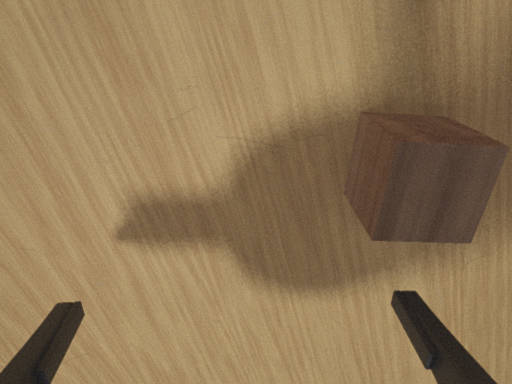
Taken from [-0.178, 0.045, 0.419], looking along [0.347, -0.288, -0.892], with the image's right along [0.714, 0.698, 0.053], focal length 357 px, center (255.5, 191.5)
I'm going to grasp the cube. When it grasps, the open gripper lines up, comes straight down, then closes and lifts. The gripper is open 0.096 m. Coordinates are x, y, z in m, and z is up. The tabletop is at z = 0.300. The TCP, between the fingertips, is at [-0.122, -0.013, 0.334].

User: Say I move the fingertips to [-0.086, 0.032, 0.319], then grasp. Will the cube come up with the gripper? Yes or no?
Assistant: No

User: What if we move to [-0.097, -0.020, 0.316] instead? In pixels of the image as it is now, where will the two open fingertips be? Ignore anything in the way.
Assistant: [149, 314] and [395, 305]

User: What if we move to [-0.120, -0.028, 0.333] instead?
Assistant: [63, 333] and [356, 322]

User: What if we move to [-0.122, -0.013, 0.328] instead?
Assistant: [91, 292] and [383, 282]

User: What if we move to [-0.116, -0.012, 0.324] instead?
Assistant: [112, 292] and [391, 283]

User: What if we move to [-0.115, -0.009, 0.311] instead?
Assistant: [131, 262] and [387, 255]

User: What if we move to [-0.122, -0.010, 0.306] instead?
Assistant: [117, 246] and [369, 239]
